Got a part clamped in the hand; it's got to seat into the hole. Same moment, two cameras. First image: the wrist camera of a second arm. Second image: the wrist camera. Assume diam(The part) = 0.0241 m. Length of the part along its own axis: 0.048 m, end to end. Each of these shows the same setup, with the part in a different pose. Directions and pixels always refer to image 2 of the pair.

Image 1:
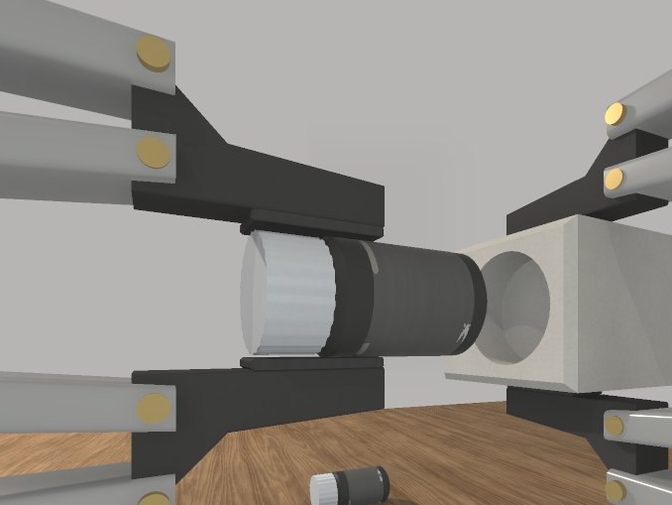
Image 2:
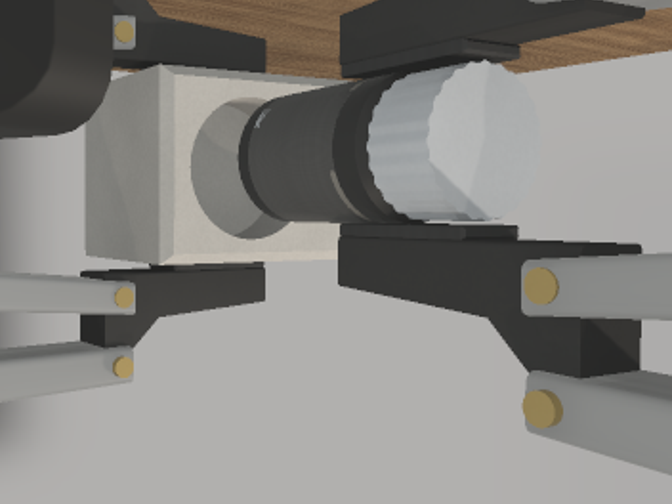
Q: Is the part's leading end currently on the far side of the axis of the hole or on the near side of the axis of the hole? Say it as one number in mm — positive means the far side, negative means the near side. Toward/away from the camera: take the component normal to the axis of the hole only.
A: -6.8
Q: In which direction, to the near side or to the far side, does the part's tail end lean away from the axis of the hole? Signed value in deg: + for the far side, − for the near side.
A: 0
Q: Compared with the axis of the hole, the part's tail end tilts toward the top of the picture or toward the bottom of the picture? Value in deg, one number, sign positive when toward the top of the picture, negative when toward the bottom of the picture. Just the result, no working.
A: 0
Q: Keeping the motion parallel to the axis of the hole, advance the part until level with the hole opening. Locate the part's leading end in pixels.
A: (225, 164)

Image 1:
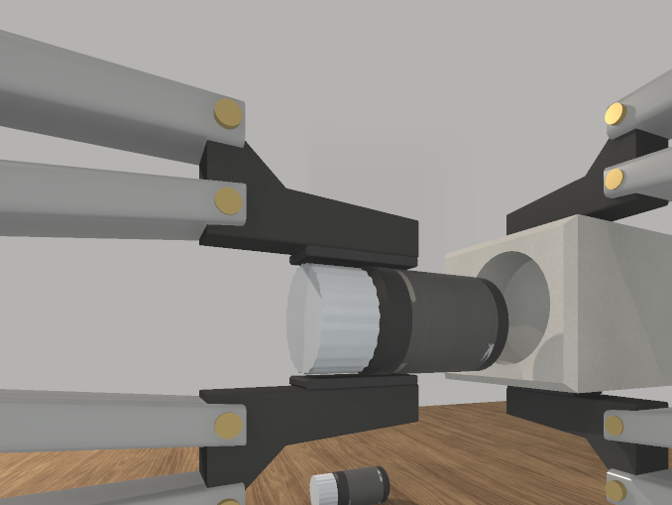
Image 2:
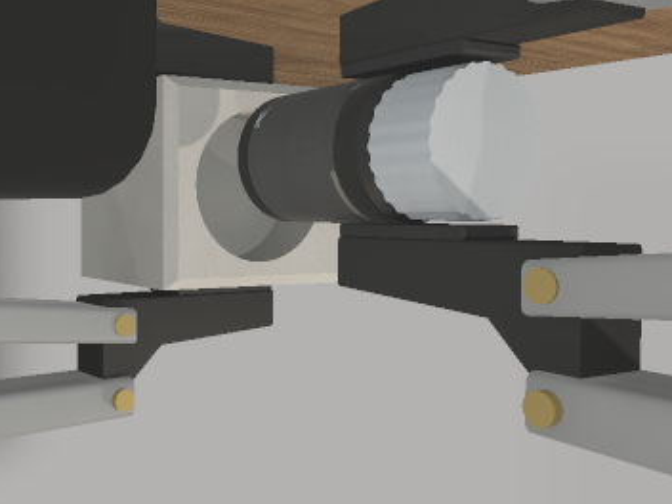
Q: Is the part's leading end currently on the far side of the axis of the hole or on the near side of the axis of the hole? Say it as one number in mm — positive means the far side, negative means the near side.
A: -1.7
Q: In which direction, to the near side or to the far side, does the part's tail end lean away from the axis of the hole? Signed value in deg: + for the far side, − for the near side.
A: -1
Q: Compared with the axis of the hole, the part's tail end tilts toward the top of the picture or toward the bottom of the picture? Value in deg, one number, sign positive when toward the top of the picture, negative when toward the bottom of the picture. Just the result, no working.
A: 0
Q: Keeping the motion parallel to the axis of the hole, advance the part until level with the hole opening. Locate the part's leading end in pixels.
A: (253, 162)
